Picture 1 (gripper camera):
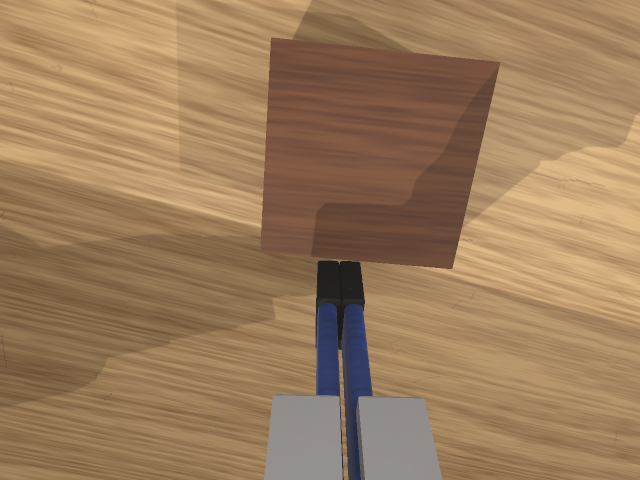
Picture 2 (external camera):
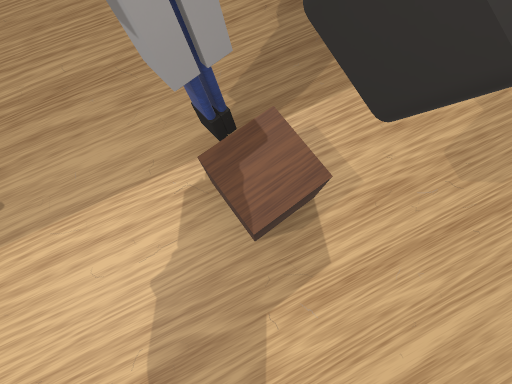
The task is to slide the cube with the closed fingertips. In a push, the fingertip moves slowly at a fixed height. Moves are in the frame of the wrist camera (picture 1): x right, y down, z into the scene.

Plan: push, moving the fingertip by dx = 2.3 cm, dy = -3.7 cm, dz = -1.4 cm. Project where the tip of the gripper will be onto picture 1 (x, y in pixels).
(404, 183)

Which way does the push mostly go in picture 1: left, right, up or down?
up

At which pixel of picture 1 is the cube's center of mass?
(360, 148)

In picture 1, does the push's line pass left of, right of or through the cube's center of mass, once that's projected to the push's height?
Right of it

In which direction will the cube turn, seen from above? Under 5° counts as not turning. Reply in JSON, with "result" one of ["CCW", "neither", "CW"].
{"result": "CCW"}

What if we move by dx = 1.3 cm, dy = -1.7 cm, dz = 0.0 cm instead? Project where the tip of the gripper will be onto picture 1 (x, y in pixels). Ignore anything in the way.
(371, 240)

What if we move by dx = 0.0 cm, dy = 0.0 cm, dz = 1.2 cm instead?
(335, 282)

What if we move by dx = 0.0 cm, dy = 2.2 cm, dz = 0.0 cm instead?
(338, 344)
